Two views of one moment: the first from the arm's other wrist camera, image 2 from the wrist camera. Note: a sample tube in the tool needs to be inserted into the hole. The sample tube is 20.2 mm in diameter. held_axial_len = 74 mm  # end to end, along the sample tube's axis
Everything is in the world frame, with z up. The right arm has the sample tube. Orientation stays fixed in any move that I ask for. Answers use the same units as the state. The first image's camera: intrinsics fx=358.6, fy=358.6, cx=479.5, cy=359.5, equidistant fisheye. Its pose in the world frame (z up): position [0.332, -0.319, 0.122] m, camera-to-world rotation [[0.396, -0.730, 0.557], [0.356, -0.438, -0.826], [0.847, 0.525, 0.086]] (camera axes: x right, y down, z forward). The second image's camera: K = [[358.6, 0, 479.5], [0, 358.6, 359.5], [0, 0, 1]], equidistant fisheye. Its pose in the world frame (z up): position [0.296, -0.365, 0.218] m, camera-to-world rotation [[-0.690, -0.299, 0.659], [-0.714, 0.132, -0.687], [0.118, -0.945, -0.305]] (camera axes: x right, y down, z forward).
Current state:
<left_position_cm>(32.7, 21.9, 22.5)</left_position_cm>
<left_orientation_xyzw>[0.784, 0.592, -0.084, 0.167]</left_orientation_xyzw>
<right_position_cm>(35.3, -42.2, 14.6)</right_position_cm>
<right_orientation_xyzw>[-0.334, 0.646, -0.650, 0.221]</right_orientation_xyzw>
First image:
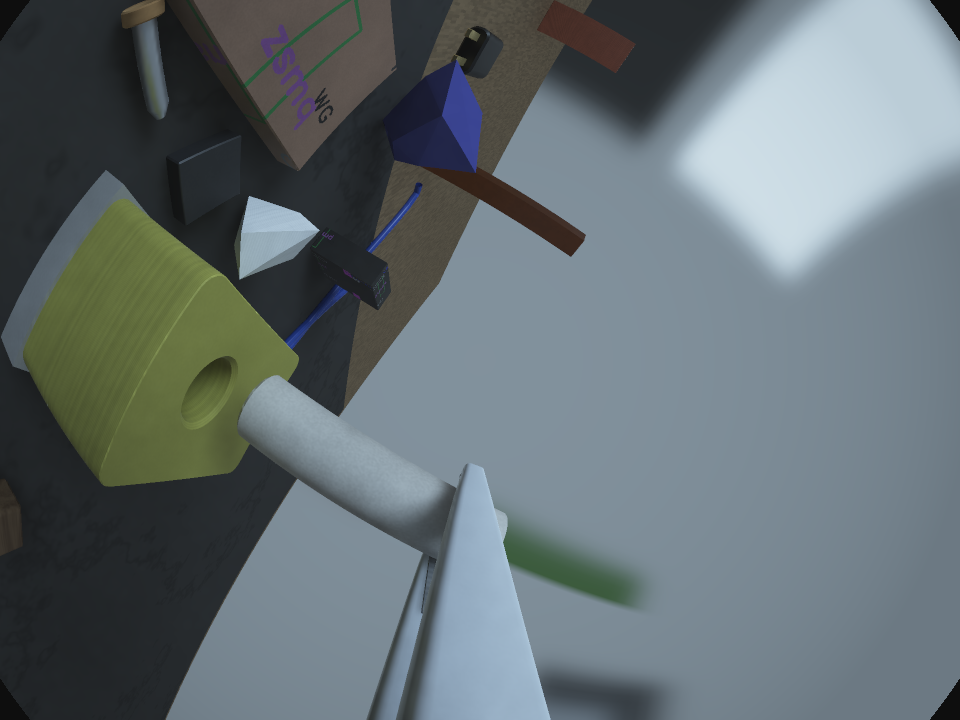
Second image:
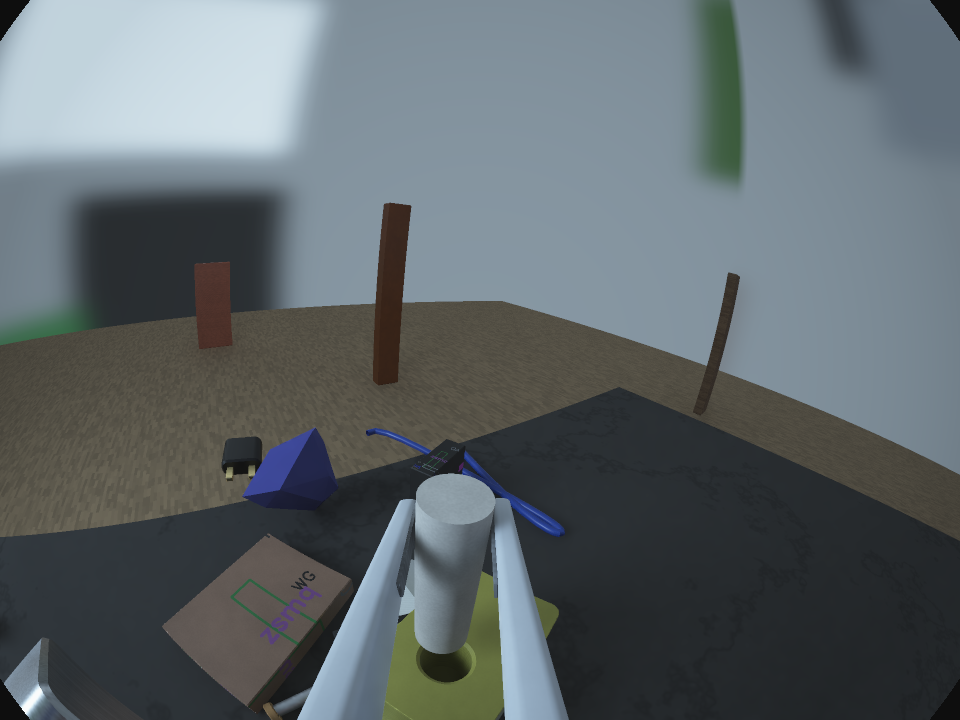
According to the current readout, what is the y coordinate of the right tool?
-42.2 cm

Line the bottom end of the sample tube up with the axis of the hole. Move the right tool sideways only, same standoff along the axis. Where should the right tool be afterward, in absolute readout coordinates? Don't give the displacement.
(34.7, -42.0, 14.6)

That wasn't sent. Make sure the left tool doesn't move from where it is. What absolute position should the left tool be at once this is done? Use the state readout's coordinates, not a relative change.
(32.7, 21.9, 22.5)
